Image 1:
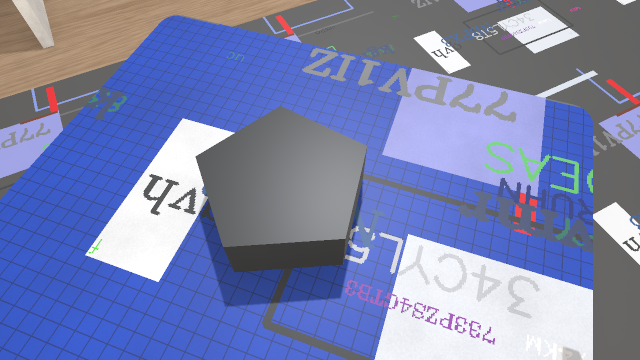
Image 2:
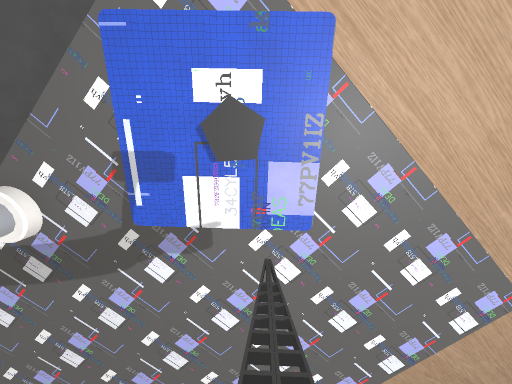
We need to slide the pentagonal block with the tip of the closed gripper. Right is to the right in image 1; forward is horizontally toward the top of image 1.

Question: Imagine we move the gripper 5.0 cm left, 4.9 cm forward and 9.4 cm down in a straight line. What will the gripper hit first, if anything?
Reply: Nothing
